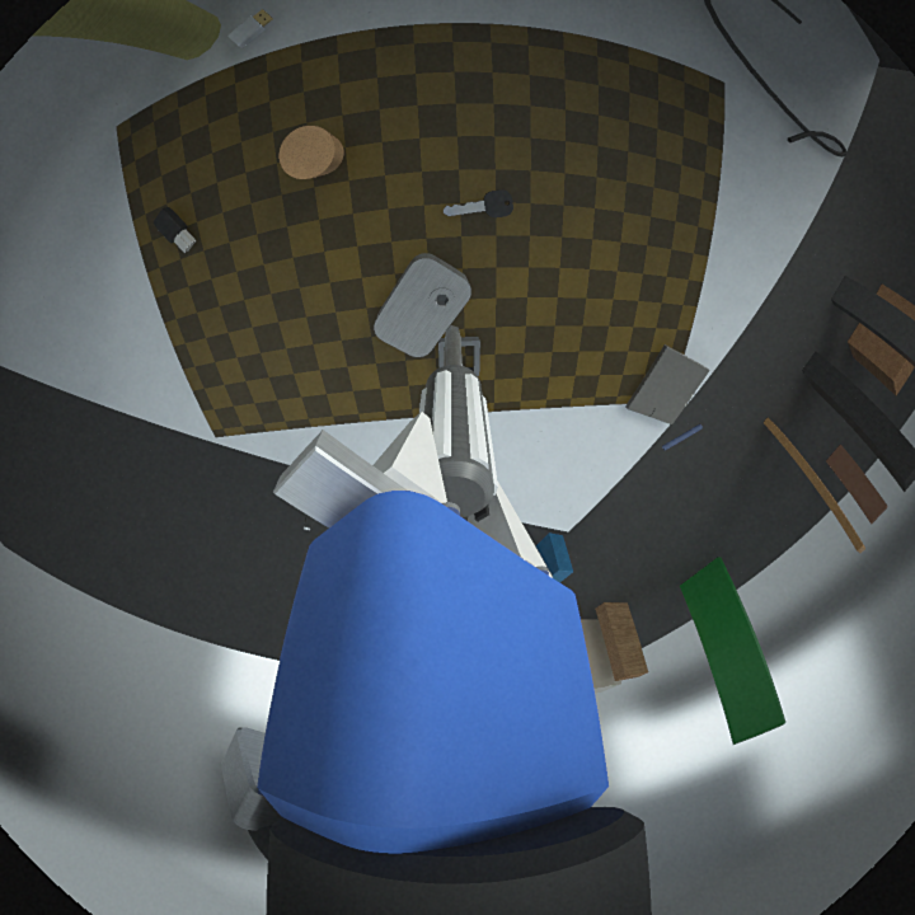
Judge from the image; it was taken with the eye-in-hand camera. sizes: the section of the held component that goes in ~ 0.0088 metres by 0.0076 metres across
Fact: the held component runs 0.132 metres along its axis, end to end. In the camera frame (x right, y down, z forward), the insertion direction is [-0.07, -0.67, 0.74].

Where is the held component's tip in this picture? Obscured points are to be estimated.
(452, 331)

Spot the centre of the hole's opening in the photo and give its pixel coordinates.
(442, 300)

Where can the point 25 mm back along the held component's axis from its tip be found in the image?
(452, 348)

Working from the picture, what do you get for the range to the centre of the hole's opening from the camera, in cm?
27.4 cm

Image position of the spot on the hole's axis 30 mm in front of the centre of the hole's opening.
(443, 315)

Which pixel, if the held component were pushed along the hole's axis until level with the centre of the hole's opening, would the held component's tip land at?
(447, 300)

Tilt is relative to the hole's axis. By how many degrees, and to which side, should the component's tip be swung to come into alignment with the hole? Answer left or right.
3 degrees, left

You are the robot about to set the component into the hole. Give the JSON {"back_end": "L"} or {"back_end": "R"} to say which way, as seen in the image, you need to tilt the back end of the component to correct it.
{"back_end": "R"}

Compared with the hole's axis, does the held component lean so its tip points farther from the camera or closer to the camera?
farther

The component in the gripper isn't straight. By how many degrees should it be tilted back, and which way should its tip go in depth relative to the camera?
3°, tip toward the camera

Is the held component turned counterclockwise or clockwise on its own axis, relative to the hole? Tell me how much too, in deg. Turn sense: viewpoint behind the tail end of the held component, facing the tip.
12° clockwise

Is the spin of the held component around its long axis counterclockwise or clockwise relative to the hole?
clockwise
